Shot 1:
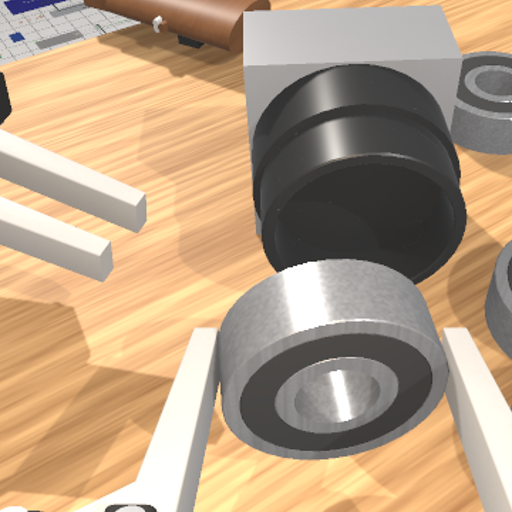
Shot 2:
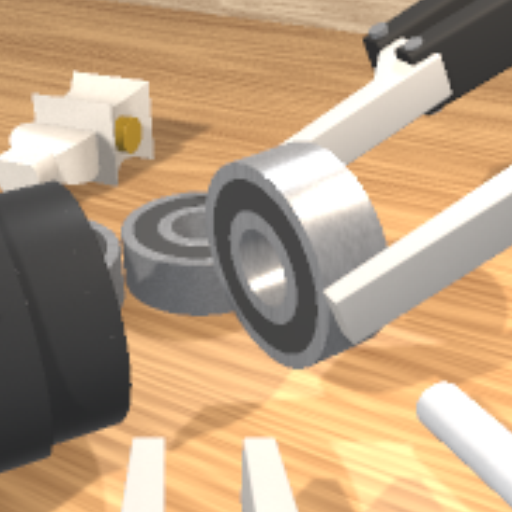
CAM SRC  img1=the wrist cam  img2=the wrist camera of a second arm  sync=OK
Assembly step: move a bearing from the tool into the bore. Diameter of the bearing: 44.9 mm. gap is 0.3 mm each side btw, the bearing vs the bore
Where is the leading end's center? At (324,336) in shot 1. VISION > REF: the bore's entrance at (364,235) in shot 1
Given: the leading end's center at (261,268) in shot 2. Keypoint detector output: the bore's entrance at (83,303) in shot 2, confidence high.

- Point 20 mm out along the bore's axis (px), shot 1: (375,295)
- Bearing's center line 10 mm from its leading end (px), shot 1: (332,374)
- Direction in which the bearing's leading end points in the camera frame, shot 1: [-0.15, -0.66, 0.73]
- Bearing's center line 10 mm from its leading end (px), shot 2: (301,252)
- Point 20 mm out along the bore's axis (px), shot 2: (171,279)
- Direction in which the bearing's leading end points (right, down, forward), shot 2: [-0.87, 0.35, -0.35]
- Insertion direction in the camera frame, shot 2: [-0.91, 0.27, -0.33]
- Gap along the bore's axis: 34.7 mm
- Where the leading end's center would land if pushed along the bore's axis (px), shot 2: (104,312)
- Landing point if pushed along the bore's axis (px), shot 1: (312,223)

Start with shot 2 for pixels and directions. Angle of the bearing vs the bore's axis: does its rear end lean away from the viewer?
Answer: Yes

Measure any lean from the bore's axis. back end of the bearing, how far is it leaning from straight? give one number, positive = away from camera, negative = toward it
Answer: +2°

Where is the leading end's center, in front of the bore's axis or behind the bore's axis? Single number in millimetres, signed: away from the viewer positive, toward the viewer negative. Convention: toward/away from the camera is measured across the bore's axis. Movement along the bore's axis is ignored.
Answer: -13.8

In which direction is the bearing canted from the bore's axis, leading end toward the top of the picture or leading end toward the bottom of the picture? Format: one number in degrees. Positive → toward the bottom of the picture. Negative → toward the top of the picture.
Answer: 5

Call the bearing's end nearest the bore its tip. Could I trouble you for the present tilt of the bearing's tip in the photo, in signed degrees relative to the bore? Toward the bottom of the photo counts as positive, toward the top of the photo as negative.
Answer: +5°

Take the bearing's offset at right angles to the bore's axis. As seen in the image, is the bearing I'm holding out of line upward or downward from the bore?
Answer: downward

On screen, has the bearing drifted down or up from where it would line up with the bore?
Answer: Down

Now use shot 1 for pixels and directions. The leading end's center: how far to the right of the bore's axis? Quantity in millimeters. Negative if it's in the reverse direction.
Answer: -12.4

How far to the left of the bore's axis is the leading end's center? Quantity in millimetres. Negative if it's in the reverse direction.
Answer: 12.4

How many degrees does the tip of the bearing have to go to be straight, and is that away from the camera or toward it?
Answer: 3°, toward the camera

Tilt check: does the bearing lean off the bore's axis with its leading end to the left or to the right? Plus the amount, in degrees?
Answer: 5° left

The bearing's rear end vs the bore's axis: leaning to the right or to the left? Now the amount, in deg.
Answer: 5° right

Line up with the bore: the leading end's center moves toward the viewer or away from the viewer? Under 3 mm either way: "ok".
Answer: Away

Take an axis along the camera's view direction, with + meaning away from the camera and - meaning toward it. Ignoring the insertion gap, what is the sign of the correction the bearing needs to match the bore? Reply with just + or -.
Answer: +
